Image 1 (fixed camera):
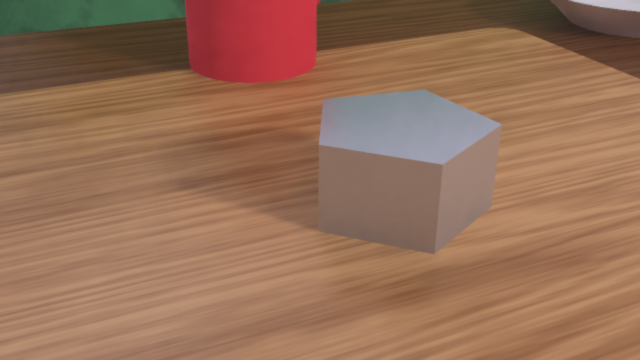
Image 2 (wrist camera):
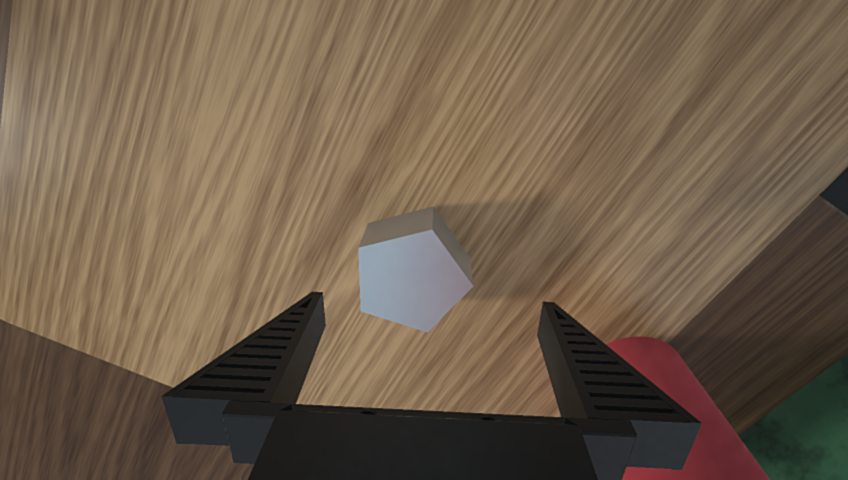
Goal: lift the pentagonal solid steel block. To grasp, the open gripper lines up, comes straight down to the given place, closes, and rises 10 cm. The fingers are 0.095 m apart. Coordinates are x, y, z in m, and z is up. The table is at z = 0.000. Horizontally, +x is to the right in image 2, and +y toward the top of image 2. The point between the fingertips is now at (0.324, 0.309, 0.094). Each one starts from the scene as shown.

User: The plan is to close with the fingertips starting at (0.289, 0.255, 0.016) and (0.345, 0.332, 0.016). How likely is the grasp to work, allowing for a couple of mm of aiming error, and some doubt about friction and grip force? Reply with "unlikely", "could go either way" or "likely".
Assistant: likely

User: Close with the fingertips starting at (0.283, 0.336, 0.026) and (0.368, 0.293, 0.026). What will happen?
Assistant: It slips out as the fingers close.

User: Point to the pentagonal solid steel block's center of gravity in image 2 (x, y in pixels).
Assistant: (412, 268)

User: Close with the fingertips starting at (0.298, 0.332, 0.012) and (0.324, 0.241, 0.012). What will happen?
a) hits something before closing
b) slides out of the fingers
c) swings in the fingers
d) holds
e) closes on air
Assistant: d

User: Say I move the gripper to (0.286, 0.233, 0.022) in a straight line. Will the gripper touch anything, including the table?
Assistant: No.

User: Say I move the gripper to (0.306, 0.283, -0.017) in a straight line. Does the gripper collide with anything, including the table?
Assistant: Yes

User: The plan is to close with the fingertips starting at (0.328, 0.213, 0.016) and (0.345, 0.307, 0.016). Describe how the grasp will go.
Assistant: It slips out as the fingers close.

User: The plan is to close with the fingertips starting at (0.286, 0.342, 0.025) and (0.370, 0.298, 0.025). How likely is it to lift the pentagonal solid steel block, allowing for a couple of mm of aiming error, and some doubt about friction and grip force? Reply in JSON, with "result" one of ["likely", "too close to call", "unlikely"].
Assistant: {"result": "unlikely"}

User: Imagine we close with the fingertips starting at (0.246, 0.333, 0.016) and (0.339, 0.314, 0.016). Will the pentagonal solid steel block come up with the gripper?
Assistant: No.

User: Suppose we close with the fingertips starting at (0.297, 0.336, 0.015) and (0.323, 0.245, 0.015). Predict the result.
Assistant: It's held firmly, and lifts cleanly.

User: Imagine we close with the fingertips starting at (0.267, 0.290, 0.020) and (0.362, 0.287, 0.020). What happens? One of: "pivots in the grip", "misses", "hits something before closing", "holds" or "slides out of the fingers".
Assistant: holds

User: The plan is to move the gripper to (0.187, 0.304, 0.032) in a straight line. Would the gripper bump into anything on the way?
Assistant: No.

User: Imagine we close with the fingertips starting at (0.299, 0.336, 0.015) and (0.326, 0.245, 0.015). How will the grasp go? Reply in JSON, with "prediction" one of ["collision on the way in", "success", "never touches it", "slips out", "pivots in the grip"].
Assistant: {"prediction": "success"}
